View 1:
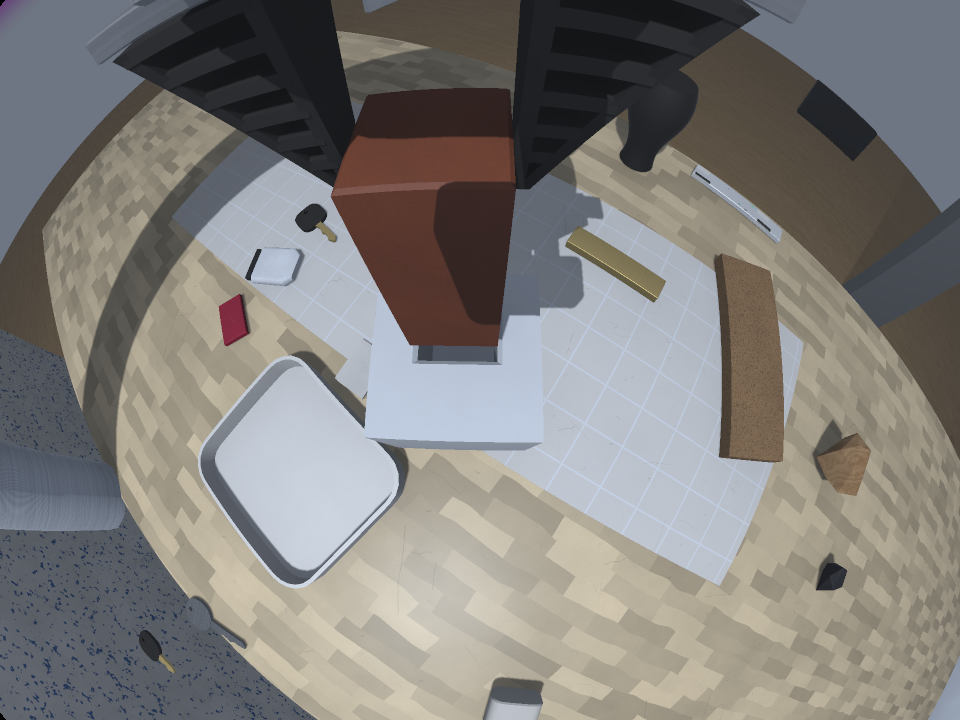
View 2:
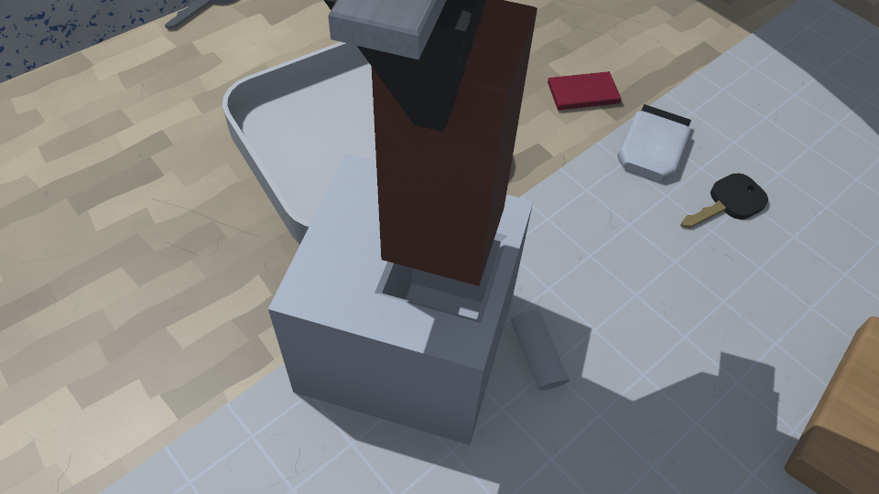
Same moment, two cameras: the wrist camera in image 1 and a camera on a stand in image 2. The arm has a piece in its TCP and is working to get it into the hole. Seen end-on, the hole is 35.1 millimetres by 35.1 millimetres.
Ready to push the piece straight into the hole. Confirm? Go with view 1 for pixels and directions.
Yes. It's lined up and straight, so push it straight in.
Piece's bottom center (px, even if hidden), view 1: (455, 306)
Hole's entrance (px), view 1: (458, 322)
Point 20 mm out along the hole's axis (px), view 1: (455, 302)
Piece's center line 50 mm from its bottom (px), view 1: (443, 232)
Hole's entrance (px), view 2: (443, 263)
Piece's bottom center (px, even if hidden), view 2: (444, 235)
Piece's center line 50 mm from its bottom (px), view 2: (450, 134)
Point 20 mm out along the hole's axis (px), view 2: (445, 231)
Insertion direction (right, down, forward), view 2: [-0.03, 0.57, 0.82]
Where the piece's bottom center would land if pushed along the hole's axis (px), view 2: (442, 262)
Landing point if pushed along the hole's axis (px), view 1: (457, 322)
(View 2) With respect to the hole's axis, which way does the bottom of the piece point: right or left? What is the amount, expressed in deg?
0 degrees
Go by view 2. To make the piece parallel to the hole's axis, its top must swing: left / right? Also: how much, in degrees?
0 degrees
